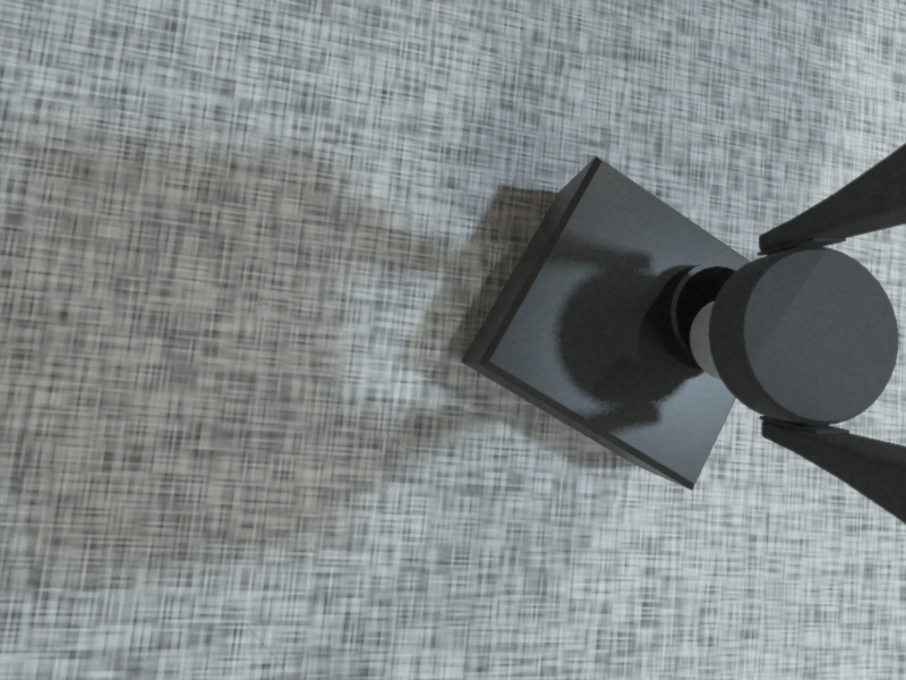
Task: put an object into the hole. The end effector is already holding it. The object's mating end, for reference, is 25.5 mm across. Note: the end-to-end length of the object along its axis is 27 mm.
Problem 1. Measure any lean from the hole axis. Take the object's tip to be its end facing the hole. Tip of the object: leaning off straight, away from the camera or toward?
Away
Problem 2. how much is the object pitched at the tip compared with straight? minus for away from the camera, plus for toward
-3°
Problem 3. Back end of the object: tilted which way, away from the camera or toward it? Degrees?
Toward the camera, 3°
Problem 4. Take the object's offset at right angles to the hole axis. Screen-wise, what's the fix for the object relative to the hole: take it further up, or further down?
Take it further up on the screen.
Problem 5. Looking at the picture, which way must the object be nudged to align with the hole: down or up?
Up
